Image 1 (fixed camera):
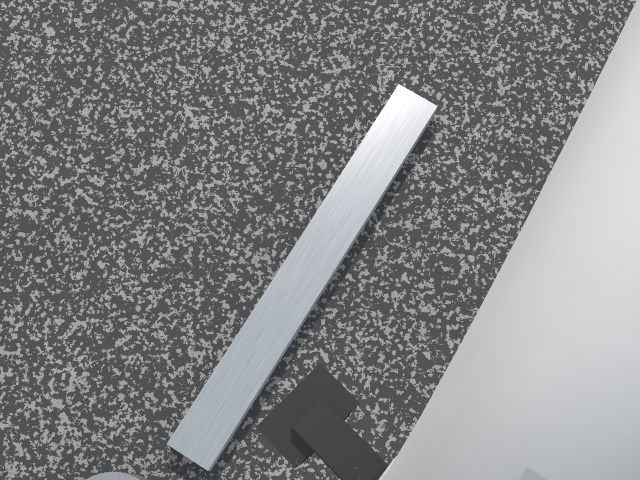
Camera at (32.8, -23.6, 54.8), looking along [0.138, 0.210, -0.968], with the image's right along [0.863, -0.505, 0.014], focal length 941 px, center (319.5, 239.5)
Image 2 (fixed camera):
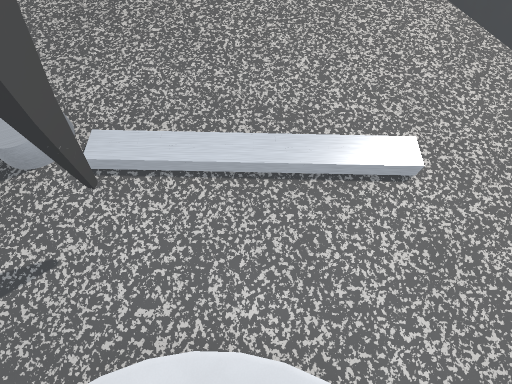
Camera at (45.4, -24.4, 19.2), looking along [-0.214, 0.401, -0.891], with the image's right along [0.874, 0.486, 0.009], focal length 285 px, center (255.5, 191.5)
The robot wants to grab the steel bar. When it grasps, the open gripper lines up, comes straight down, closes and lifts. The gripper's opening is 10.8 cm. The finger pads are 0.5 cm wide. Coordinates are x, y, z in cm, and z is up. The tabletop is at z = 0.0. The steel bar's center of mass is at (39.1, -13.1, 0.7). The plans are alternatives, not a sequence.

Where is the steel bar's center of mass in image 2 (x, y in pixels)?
(253, 152)

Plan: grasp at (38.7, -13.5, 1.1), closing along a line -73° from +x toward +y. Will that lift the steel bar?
Yes.

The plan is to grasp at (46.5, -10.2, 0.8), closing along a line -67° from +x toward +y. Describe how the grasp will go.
It swings in the fingers, since they grip too far from its center of mass.

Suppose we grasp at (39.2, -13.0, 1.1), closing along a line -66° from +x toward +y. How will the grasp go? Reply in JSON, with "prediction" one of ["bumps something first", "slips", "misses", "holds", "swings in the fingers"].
{"prediction": "holds"}

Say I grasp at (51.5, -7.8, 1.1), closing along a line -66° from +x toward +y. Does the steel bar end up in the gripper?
No.

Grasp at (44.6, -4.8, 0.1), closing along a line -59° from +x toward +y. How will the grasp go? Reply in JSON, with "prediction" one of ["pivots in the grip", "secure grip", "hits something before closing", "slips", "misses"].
{"prediction": "hits something before closing"}

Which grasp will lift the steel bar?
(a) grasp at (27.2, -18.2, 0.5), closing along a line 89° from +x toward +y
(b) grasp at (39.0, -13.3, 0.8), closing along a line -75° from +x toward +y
(b)
